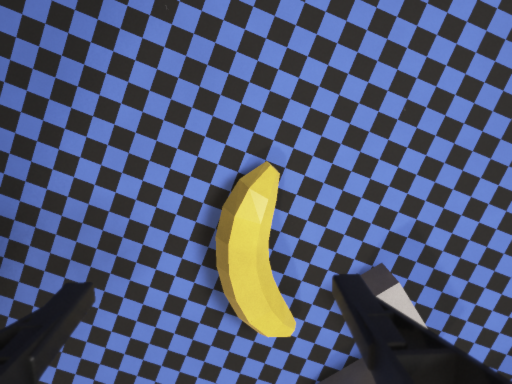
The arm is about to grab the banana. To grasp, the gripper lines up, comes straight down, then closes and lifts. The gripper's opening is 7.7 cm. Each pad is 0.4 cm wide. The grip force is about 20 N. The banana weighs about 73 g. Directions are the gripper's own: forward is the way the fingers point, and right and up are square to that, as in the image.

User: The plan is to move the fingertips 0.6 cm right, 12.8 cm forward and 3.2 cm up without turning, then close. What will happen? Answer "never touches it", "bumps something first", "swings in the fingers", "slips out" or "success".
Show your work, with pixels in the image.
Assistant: Open fingertips: [172, 147] and [298, 144]
Their height above the table: 1.8 cm
Way in: clear.
Between the pads: nothing. They close 1.9 cm to the side of it.
Answer: never touches it

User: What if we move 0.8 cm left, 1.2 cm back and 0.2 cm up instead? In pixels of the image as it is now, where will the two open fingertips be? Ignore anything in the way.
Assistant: [50, 304] and [313, 295]

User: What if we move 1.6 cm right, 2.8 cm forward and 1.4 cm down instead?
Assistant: [164, 290] and [355, 284]
